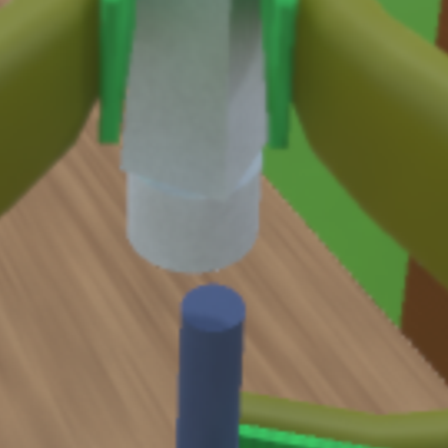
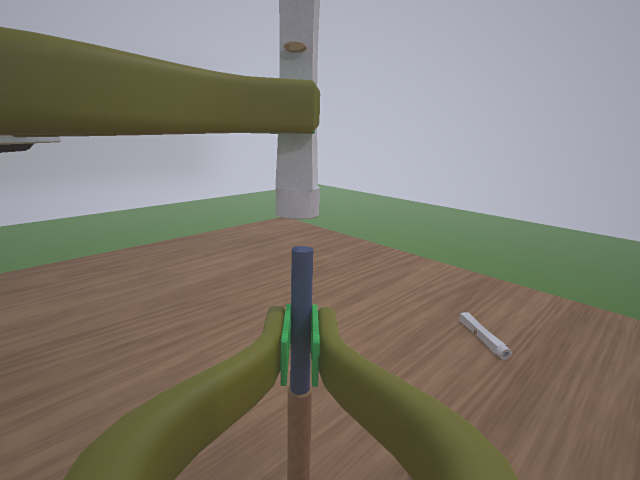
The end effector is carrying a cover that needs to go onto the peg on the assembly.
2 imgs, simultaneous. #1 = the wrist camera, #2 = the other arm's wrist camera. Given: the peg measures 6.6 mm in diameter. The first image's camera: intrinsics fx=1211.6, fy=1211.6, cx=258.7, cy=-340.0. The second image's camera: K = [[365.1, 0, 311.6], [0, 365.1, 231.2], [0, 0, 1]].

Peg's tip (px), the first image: [213, 307]
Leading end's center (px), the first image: [192, 229]
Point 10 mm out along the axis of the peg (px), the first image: [216, 221]
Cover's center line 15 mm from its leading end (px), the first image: [198, 93]
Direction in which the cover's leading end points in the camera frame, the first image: [-0.05, 0.98, 0.22]
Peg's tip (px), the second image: [302, 249]
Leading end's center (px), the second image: [297, 214]
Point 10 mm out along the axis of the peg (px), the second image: [303, 216]
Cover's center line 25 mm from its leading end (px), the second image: [298, 127]
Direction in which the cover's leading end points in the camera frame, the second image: [-0.02, 0.97, 0.25]
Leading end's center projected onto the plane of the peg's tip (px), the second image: [296, 247]
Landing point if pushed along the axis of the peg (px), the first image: [189, 315]

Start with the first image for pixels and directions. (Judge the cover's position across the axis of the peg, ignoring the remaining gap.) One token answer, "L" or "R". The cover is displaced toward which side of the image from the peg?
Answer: L

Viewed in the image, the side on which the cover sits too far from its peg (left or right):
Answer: Left

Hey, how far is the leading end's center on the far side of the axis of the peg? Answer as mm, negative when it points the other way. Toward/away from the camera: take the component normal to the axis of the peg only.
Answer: -1.3

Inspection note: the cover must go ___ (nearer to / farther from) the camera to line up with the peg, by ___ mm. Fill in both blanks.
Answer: Farther from, 1.3 mm
